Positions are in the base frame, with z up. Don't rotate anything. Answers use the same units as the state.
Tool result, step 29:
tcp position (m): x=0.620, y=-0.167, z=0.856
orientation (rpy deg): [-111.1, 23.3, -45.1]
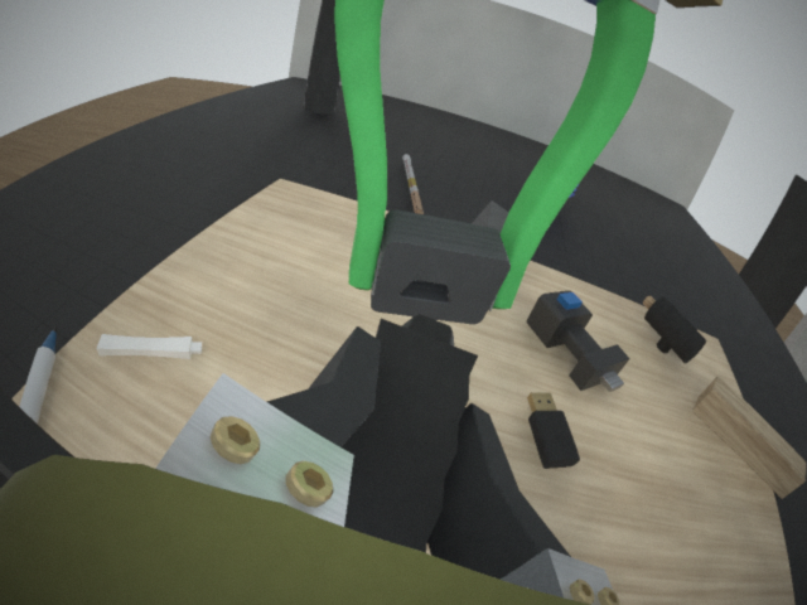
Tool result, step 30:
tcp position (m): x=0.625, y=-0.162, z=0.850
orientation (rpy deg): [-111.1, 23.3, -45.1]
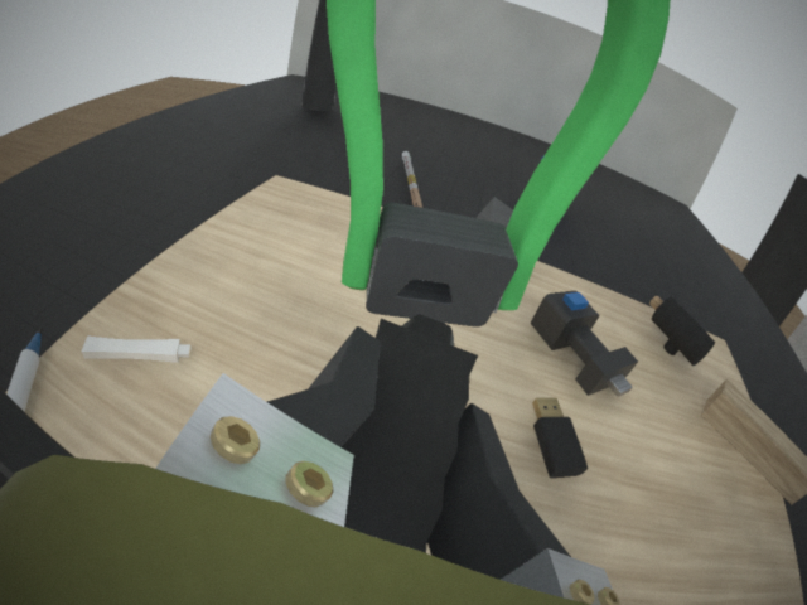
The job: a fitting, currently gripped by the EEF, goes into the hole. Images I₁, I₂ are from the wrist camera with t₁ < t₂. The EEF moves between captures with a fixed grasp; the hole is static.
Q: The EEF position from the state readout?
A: x=0.625, y=-0.162, z=0.850
